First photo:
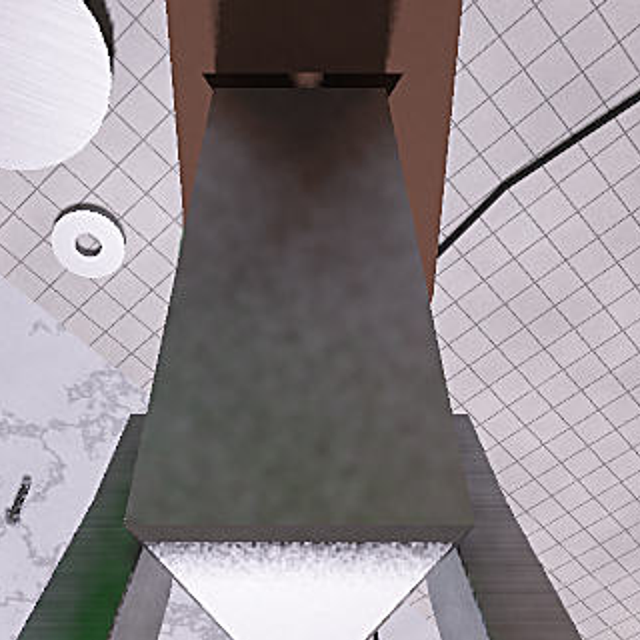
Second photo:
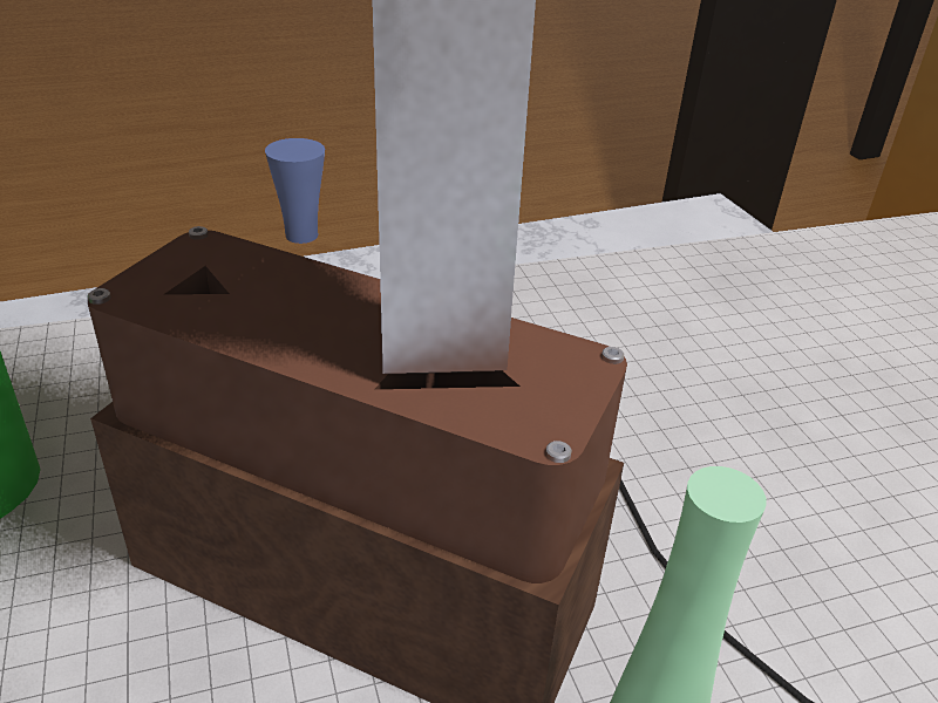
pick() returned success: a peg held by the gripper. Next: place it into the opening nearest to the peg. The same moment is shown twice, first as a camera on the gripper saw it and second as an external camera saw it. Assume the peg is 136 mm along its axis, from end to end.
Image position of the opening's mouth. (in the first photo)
[302, 131]

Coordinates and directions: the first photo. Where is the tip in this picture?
[299, 134]

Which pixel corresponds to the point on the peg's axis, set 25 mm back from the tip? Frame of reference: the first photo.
[299, 182]

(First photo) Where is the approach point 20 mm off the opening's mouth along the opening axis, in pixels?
[302, 168]

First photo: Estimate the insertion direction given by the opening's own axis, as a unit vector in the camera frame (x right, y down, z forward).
[0.00, -0.65, 0.76]

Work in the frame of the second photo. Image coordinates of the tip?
[443, 354]

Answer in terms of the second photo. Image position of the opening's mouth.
[445, 362]

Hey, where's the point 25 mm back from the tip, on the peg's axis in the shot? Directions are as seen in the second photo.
[444, 281]

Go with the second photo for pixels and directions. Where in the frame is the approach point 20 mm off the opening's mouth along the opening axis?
[447, 306]

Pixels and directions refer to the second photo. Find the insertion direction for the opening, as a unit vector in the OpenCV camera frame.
[-0.05, 0.81, 0.59]

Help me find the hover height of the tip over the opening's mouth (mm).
3.4

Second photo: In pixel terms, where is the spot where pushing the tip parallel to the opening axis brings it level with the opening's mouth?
[442, 363]

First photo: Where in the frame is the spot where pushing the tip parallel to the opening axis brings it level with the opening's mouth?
[299, 128]

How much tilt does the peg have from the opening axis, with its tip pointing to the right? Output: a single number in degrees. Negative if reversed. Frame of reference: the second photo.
1
